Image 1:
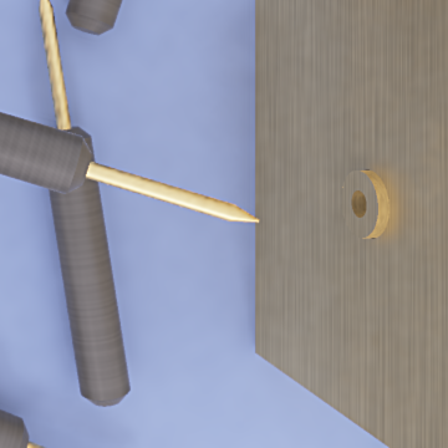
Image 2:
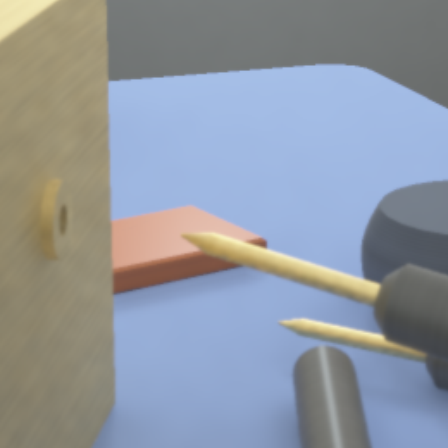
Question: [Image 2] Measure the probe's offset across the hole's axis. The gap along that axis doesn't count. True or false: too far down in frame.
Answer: True
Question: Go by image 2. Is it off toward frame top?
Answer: No
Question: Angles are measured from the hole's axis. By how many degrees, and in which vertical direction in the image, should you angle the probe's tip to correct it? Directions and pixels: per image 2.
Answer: 14° down
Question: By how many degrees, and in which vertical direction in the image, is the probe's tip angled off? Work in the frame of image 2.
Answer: 14° up
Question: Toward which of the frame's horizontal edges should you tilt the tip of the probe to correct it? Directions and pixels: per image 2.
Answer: Toward the bottom edge
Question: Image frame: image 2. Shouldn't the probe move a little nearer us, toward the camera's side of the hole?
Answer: Yes
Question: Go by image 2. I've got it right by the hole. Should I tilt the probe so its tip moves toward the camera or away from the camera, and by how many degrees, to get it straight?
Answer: Tip toward the camera, 13°
